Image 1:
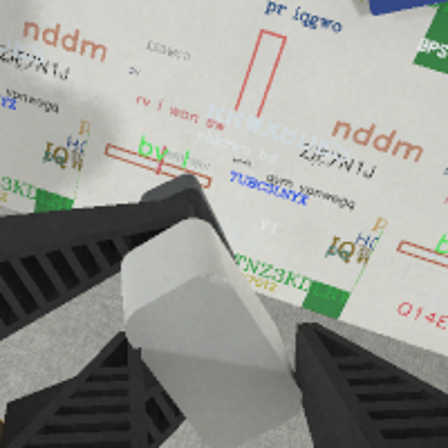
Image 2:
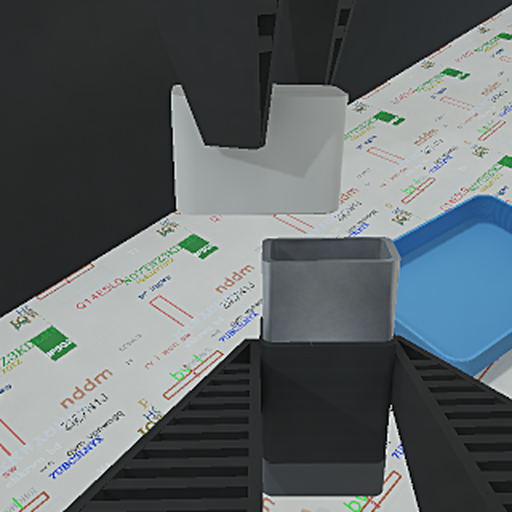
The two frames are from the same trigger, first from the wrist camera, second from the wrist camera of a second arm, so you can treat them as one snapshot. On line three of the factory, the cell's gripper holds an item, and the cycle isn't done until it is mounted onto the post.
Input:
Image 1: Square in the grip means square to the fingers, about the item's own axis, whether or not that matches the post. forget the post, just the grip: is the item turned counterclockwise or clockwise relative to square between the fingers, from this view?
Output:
counterclockwise
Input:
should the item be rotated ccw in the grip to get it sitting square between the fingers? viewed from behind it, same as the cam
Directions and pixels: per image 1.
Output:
no
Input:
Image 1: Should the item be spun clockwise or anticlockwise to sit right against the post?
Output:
clockwise
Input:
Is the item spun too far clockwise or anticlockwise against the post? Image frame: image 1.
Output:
anticlockwise
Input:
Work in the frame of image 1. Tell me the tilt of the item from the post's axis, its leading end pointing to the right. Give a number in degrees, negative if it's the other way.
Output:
-0.8
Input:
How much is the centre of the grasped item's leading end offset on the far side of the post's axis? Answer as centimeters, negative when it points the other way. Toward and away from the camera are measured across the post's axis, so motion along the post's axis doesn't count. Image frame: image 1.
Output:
-1.26
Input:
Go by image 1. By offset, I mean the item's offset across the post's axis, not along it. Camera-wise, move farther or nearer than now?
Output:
Farther
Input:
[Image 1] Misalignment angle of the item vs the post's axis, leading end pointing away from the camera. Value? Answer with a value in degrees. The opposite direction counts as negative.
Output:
-1.9
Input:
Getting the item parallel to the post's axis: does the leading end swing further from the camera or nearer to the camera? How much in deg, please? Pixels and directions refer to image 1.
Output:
1.9° further
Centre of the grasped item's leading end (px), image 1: [201, 302]
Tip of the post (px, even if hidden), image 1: [213, 346]
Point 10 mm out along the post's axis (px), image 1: [220, 377]
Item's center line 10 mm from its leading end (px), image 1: [209, 336]
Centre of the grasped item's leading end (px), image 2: [256, 201]
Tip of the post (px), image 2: [328, 249]
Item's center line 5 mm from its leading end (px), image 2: [256, 172]
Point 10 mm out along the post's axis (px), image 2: [330, 191]
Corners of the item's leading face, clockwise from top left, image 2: [178, 189], [325, 188], [343, 214], [175, 216]
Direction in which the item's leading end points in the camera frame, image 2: [-0.01, 0.89, 0.46]
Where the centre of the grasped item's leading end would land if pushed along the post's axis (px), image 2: [257, 244]
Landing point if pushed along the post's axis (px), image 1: [196, 280]
